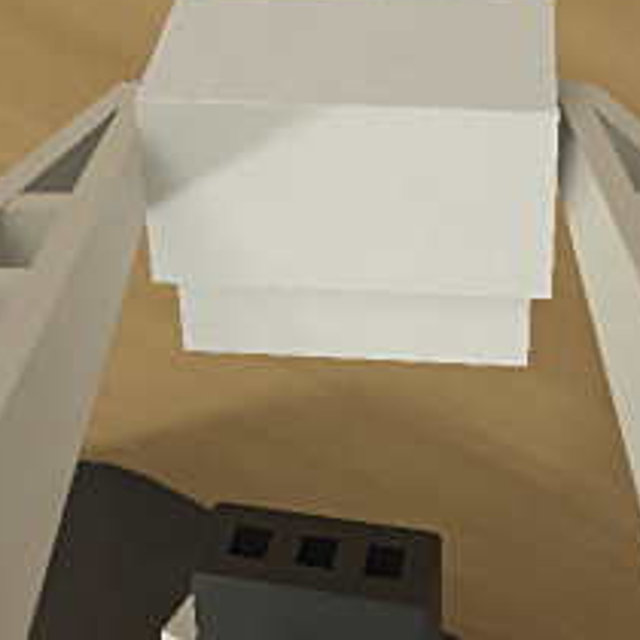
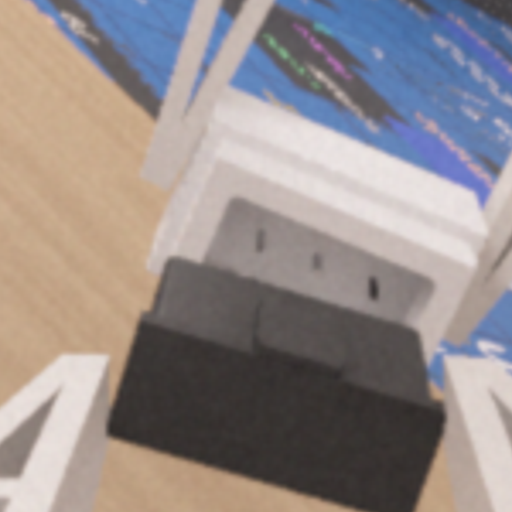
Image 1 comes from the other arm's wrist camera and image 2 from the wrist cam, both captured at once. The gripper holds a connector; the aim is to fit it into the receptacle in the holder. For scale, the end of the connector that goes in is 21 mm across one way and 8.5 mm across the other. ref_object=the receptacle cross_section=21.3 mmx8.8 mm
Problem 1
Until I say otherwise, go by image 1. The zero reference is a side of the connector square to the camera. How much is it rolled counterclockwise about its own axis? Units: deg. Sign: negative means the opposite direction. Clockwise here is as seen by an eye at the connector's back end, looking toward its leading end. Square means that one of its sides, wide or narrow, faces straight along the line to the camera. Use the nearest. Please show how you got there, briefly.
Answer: Across its leading end, its midline runs from (201, 534) to (435, 569)
Square to the camera, that would run from (196, 560) to (436, 543)
So it's rolled about 15° counterclockwise
=> 15
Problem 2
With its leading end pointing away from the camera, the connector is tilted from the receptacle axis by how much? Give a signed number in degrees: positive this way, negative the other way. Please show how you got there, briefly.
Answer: Leading end at (317, 551)
10 mm back along its center line: (320, 630)
If it were straight, that would be at (320, 630)
The difference has a component of 0.0 px away from the camera
At about 9.51 px/mm, that's 0.0 / 9.51 = 0.0 mm
Its back end leans asin(0.0 / 10) = 0° that way
=> 0
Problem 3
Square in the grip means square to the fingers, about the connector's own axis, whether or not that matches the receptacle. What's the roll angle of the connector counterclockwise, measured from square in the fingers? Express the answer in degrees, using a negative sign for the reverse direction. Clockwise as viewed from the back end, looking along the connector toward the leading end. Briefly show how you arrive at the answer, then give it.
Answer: Across its leading end, its midline runs from (201, 534) to (435, 569)
Square in the fingers, that would run from (216, 508) to (424, 598)
So it's rolled about 17° clockwise
=> -17
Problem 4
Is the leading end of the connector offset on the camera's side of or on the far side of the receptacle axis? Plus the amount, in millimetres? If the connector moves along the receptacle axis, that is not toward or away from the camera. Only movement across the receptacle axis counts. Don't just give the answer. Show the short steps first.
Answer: Image 1: leading end at (317, 551), receptacle at (362, 297)
Image 2: leading end at (280, 339), receptacle at (317, 278)
Let g be the gap along the axis, d the offset away from image 1's camera, and s the offset to the right in image 1
s ≈ -4.6 mm
In image 1 it looks 21.5 mm out along the axis: 0.76 g - 0.64 d - 0.02 s = 21.5
In image 2 it looks 4.8 mm out along the axis: 0.31 g + 0.8 d + 0.51 s = 4.8
Solving: g = 26.9 mm, d = -1.5 mm
=> 1.5 mm to the camera's side
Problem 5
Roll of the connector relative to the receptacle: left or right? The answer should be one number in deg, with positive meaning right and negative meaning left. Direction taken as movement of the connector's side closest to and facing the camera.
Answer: -6
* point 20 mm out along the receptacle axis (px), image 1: (367, 479)
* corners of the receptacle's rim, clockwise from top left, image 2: (232, 193), (439, 281), (400, 361), (195, 275)
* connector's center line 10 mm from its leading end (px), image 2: (278, 387)
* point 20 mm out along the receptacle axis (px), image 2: (318, 354)
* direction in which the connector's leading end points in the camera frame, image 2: [0.00, -0.25, 0.97]
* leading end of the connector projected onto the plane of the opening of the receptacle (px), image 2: (284, 240)
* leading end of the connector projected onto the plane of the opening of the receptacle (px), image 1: (305, 313)
